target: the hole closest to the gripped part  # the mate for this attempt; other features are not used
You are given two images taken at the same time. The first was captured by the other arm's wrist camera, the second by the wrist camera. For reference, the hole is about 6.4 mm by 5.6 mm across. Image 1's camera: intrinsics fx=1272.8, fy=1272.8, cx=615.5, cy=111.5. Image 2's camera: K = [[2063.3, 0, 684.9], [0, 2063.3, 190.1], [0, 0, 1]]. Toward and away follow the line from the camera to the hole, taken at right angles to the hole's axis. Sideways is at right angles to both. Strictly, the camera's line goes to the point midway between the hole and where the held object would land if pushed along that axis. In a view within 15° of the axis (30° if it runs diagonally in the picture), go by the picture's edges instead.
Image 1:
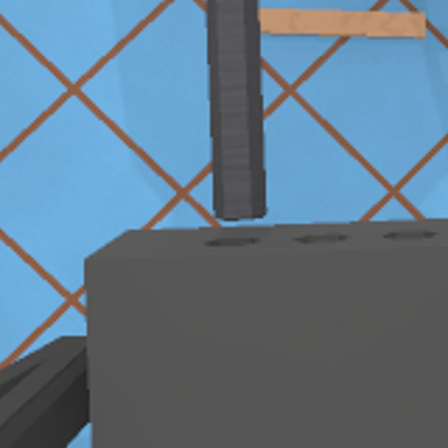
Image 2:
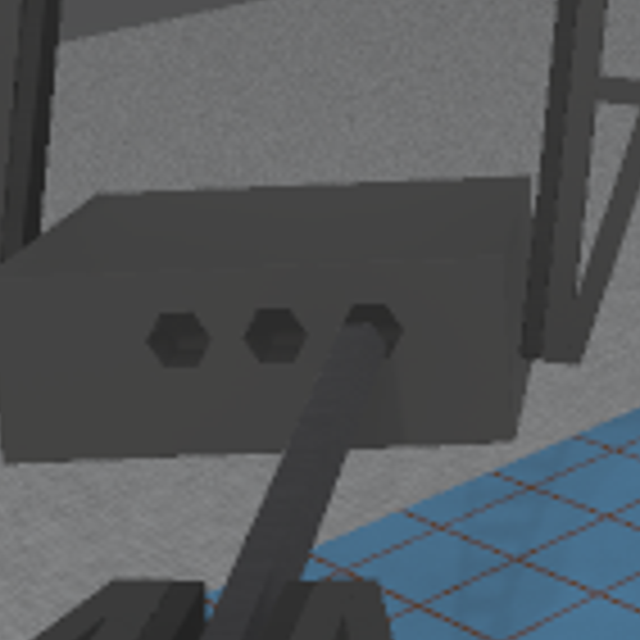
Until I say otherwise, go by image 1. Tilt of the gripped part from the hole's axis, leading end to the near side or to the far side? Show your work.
If it were straight, the gripped part would be seen about 82° from end-on
It's seen about 85° from end-on
Its back end leans 85 - 82 = 3° to the far side, so its leading end points to the near side
Answer: Near side
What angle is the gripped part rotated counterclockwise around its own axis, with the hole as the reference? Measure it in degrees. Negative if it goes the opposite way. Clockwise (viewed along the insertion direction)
2
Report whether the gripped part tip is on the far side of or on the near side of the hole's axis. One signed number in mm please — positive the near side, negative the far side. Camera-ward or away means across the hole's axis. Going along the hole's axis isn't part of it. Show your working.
Image 1: leading end at [240, 218], hole at [231, 242]
Image 2: leading end at [359, 346], hole at [371, 331]
Let g be the gap along the axis, d the offset away from image 1's camera, and s the offset to the right in image 1
s ≈ 1.0 mm
In image 1 it looks 2.4 mm out along the axis: 0.99 g + 0.15 d = 2.4
In image 2 it looks 1.7 mm out along the axis: 0.3 g + 0.75 d + 0.59 s = 1.7
Solving: g = 2.3 mm, d = 0.5 mm
Answer: -0.5
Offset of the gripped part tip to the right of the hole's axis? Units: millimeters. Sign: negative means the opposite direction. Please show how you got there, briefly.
Leading end at [240, 218], hole at [231, 242]
Gap along the axis ≈ 2.4 mm
Pushed straight in, it lands at [241, 240]
Its miss has a component of 9.5 px right
Scale that way ≈ 9.78 px/mm
Offset = 9.5 / 9.78 = 1.0 mm
Answer: 1.0
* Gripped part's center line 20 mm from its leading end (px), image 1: [233, 31]
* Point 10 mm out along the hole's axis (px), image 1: [228, 148]
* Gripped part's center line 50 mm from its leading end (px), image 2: [270, 563]
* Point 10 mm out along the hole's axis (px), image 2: [356, 360]
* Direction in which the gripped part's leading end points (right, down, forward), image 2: [-0.02, -0.24, 0.97]
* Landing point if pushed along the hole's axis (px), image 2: [362, 339]
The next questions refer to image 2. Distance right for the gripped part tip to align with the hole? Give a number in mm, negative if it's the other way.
0.4
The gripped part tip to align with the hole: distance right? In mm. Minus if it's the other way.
0.4
